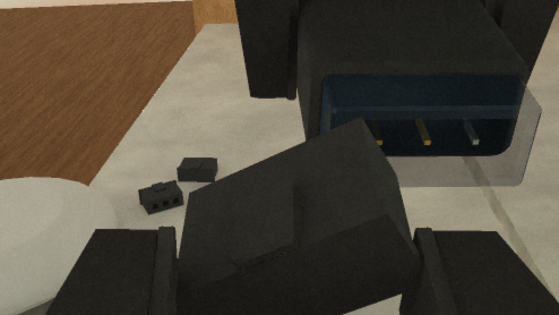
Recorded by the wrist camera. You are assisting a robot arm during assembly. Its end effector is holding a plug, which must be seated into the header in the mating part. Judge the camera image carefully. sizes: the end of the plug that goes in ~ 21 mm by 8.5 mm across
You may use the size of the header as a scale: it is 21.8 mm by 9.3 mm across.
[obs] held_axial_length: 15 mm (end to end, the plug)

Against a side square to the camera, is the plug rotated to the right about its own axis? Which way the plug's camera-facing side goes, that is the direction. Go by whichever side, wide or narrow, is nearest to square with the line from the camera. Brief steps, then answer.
Across its leading end, its midline runs from (209, 216) to (378, 144)
Square to the camera, that would run from (195, 183) to (388, 181)
So it's rolled about 28° to the left
Answer: no
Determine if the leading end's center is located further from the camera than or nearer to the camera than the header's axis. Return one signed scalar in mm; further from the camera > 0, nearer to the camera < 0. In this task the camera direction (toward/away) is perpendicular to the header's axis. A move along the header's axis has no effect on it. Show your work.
Leading end at (290, 182), header at (430, 150)
Gap along the axis ≈ 8.6 mm
Pushed straight in, it lands at (284, 134)
Its miss has a component of 51.4 px nearer to the camera
Scale that way ≈ 6.49 px/mm
Offset = 51.4 / 6.49 = 7.9 mm
Answer: -7.9
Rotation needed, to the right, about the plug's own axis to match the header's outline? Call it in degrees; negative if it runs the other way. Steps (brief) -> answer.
Across its leading end, its midline runs from (209, 216) to (378, 144)
Matched to the header, that would run from (195, 178) to (387, 185)
So it's rolled about 31° to the left
Answer: 31
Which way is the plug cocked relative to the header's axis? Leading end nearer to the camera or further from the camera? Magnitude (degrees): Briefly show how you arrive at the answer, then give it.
Leading end at (290, 182)
10 mm back along its center line: (292, 248)
If it were straight, that would be at (299, 251)
The difference has a component of 3.9 px nearer to the camera
At about 7.53 px/mm, that's 3.9 / 7.53 = 0.5 mm
Its tail end leans asin(0.5 / 10) = 3° that way, so its leading end points further from the camera
Answer: 3° further
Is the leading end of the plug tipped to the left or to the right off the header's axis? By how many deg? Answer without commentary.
3° right
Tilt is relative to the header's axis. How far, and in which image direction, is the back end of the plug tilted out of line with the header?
3° to the left
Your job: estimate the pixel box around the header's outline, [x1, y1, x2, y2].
[339, 118, 527, 180]
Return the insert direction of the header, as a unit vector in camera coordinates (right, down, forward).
[-0.01, -0.51, 0.86]
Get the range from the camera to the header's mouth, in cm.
8.8 cm
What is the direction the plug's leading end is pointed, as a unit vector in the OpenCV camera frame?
[0.06, -0.48, 0.87]
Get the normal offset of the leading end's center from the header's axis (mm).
18.2
